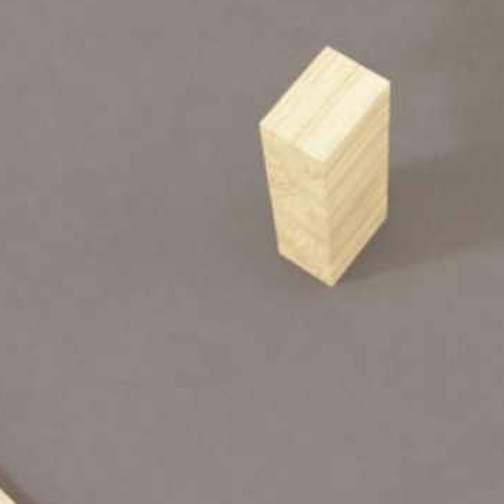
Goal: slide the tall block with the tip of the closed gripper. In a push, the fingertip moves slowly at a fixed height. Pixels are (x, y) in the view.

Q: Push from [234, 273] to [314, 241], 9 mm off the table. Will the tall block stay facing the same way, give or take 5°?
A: Yes
